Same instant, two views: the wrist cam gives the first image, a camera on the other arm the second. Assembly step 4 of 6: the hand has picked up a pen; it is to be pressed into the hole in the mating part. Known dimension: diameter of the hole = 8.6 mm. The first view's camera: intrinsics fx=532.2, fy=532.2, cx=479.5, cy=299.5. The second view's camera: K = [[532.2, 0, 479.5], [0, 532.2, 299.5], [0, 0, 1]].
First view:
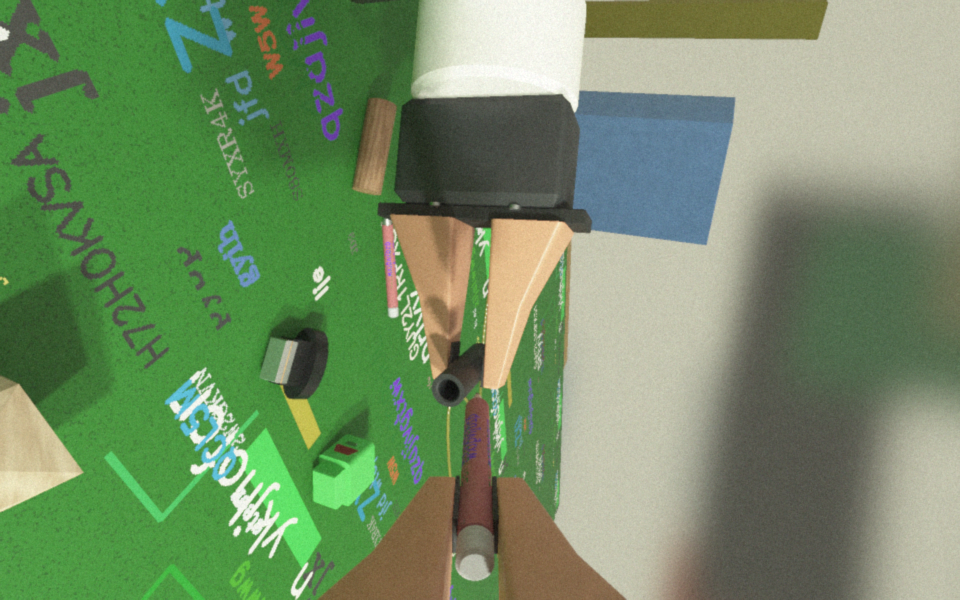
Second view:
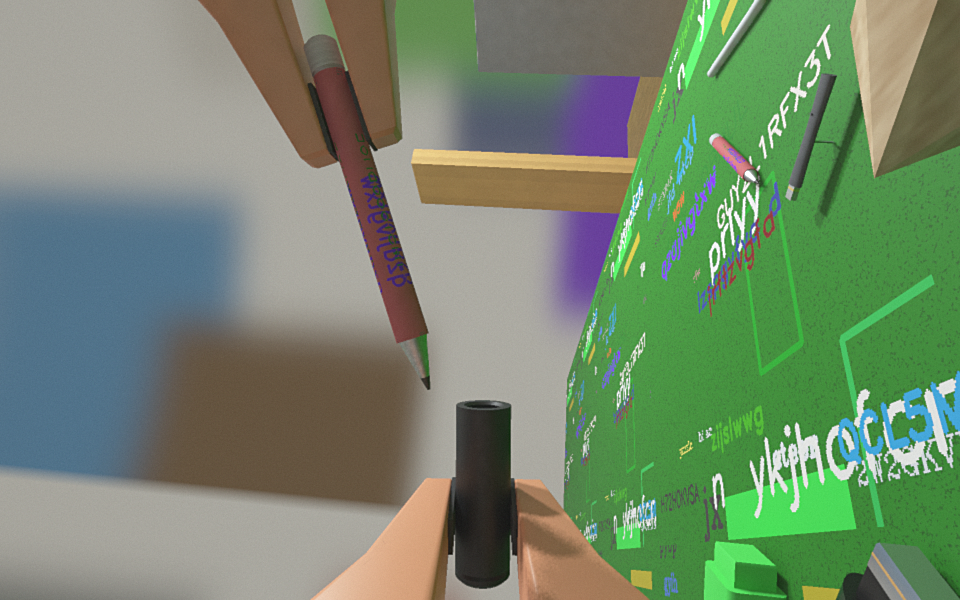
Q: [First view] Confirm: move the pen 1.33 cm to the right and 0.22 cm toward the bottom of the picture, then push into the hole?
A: No. That move goes the wrong way. Tilt the pen's rear end 18° to the left, pivoting on its leading end. Move the pen 1.33 cm to the left and 0.22 cm toward the bottom of the picture. Then push it straight in.
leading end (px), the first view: (477, 393)
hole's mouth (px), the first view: (447, 390)
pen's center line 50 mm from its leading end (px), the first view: (476, 465)
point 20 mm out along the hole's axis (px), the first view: (426, 411)
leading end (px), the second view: (429, 389)
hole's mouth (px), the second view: (483, 404)
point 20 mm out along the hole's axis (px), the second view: (484, 323)
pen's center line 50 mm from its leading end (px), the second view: (367, 193)
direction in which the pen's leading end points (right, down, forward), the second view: [0.30, 0.95, -0.02]
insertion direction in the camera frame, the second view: [-0.01, 1.00, -0.02]
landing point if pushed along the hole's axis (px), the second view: (428, 406)
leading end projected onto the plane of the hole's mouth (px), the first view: (480, 389)
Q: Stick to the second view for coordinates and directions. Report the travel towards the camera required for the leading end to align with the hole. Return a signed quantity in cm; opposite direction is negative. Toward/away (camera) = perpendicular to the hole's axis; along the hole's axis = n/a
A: -0.17
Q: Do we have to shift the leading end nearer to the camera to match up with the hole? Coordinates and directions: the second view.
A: no
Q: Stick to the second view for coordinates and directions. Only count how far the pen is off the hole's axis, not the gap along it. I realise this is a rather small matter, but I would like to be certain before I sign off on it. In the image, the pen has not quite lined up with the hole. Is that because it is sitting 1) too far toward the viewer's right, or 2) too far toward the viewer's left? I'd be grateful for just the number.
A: 2
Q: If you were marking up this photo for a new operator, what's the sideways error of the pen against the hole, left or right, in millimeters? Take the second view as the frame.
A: Left, 13.4 mm
